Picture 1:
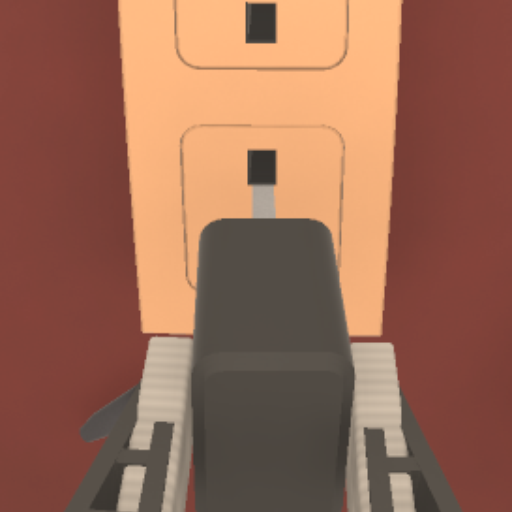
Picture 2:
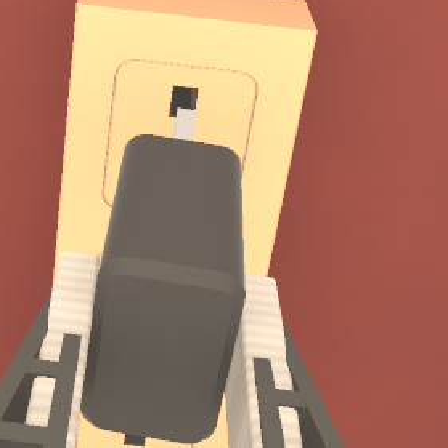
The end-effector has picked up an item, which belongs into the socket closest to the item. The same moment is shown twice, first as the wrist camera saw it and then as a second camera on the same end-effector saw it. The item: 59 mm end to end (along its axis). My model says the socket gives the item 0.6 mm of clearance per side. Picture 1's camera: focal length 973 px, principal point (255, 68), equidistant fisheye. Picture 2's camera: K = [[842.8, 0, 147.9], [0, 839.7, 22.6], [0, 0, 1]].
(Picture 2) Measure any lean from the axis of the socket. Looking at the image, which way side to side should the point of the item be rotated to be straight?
Left

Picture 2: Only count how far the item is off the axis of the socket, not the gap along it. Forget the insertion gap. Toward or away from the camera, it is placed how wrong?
Too much toward the camera

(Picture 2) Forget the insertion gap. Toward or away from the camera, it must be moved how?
Away from the camera

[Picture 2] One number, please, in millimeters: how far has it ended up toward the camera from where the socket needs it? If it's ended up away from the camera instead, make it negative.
+1.2 mm
